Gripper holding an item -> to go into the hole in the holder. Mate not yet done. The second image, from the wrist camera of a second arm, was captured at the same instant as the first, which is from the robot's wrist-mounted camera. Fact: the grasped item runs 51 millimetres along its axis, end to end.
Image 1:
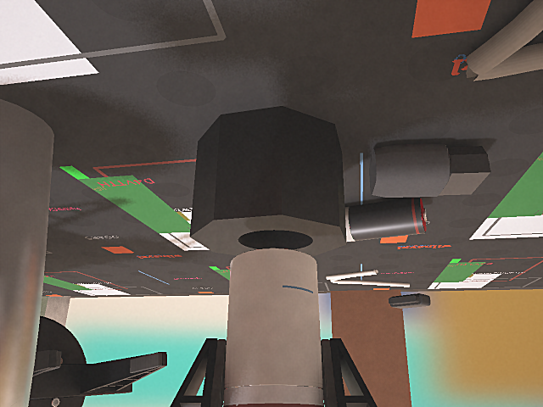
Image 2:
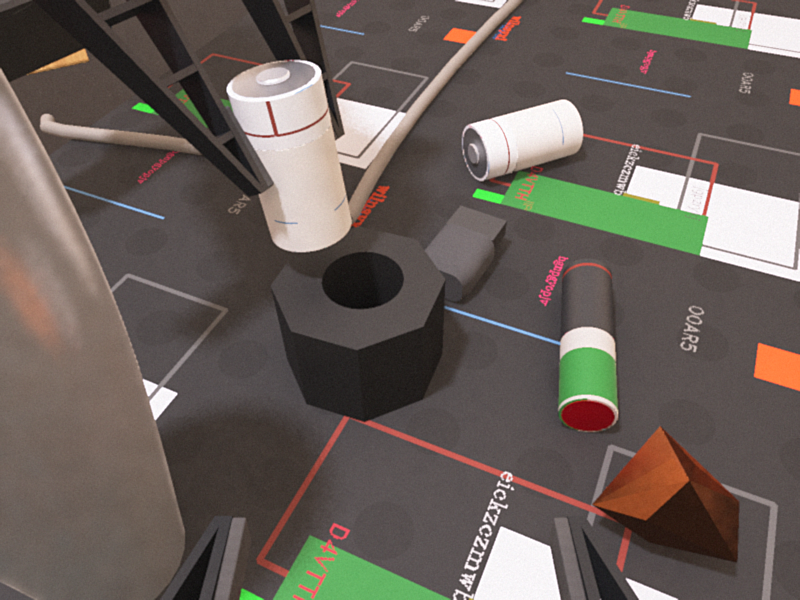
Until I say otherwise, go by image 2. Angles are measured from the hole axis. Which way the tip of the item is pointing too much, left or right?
It points too much to the right.

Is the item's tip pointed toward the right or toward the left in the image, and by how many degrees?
Toward the right, 5°

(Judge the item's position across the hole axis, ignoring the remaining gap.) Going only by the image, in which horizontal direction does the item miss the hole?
Leftward

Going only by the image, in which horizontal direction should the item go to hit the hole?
Rightward

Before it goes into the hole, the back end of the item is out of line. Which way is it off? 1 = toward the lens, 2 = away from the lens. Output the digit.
2

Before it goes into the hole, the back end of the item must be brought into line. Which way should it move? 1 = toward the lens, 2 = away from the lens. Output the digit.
1

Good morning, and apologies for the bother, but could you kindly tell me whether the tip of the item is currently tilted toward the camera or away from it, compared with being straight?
Toward

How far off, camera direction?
13.1 mm too far from the camera.
